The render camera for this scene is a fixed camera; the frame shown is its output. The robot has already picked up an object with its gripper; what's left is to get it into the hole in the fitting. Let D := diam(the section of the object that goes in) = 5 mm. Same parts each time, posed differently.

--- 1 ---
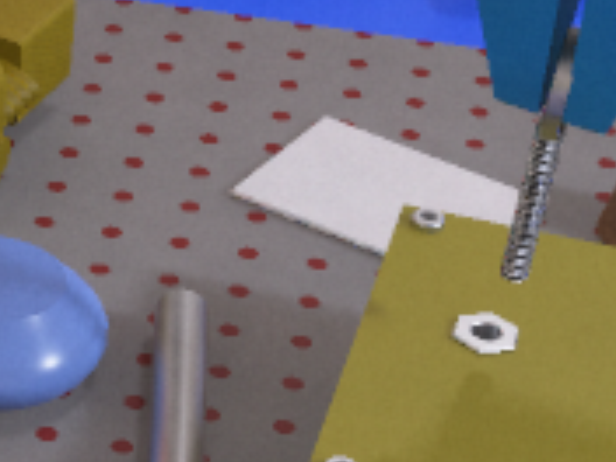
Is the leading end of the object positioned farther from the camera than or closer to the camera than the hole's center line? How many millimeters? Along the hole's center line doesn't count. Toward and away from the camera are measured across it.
closer, 1.7 mm
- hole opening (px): (486,330)
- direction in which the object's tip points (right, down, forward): [-0.03, 0.72, 0.70]

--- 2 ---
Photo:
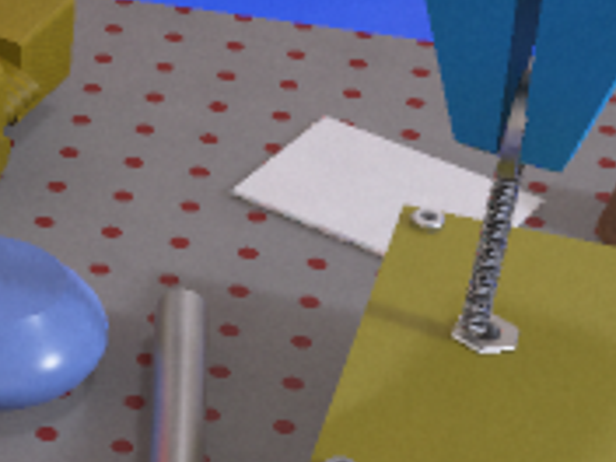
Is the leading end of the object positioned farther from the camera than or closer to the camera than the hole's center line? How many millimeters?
closer, 1.9 mm
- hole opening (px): (486,330)
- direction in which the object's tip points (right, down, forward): [-0.07, 0.82, 0.56]

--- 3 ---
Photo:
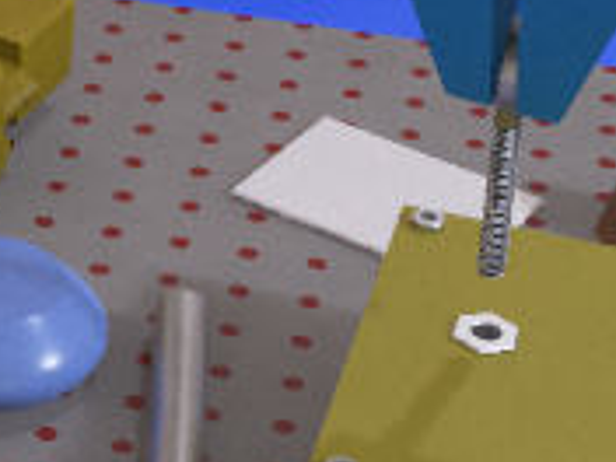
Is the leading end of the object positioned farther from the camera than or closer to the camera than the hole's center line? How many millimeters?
farther, 0.3 mm
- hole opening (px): (486,330)
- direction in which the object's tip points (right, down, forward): [0.05, 0.77, 0.64]

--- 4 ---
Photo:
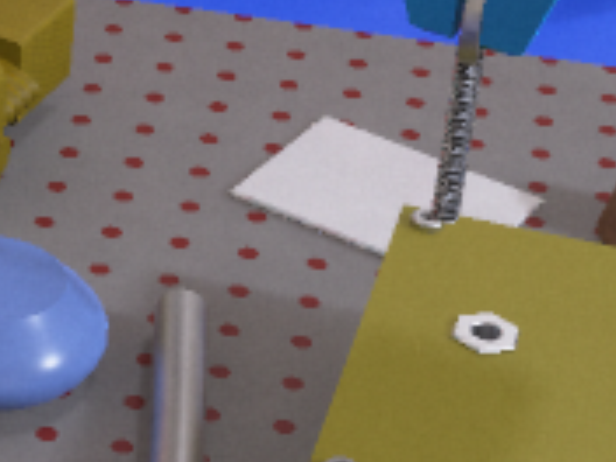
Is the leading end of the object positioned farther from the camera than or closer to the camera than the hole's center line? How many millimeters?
farther, 3.7 mm
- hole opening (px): (486,330)
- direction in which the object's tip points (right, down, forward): [-0.01, 0.81, 0.59]

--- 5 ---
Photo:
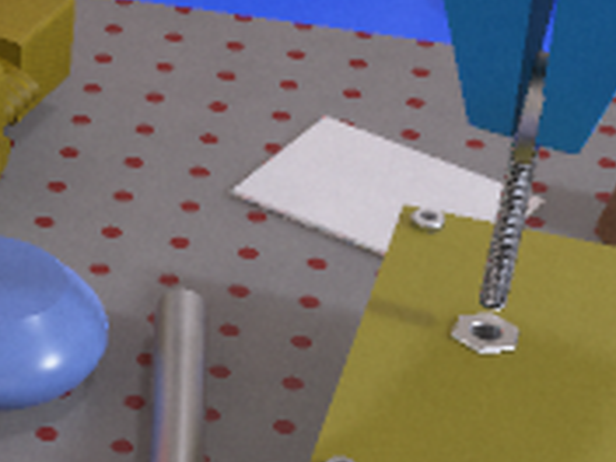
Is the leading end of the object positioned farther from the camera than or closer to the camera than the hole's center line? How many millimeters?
0.0 mm
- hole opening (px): (486,330)
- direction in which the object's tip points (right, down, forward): [-0.03, 0.77, 0.64]

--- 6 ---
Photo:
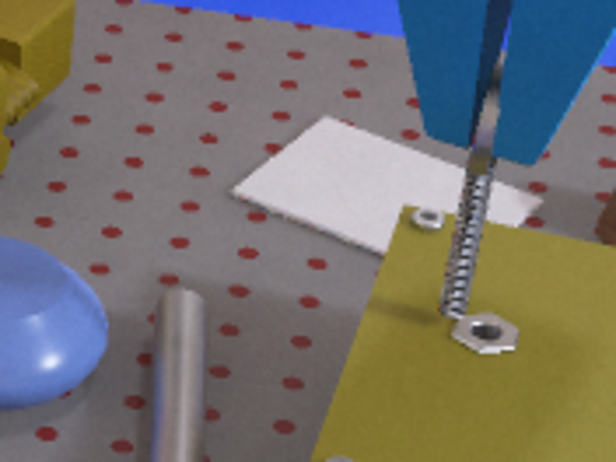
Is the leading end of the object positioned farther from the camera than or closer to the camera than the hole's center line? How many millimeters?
farther, 1.5 mm
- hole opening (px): (486,330)
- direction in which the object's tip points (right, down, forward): [-0.03, 0.77, 0.64]

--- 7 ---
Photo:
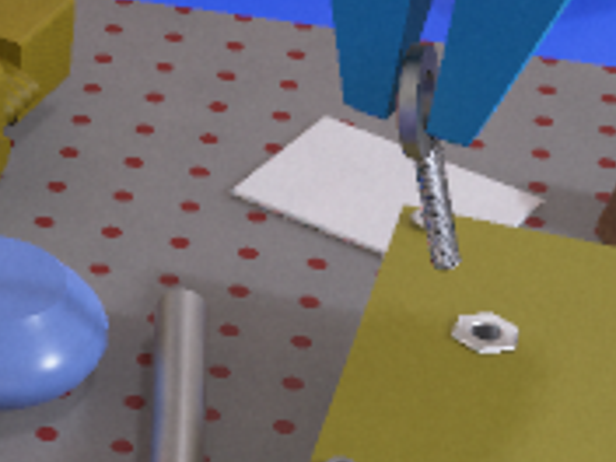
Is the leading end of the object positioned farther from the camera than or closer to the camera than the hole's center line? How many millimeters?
farther, 1.1 mm
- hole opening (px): (486,330)
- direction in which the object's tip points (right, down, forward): [0.28, 0.59, 0.76]

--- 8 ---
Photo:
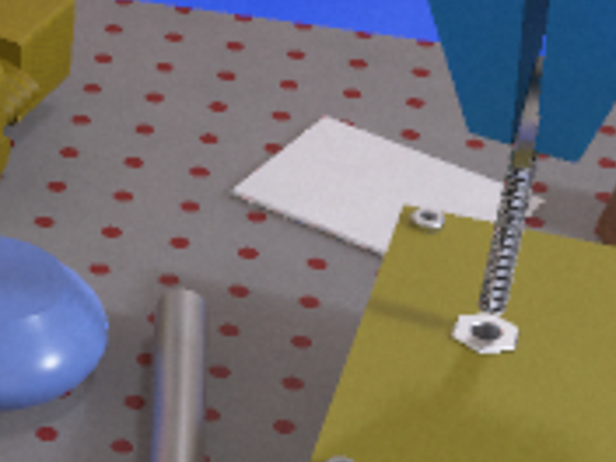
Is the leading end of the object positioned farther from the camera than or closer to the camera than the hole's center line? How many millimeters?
0.0 mm
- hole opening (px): (486,330)
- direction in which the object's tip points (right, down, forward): [-0.03, 0.77, 0.64]
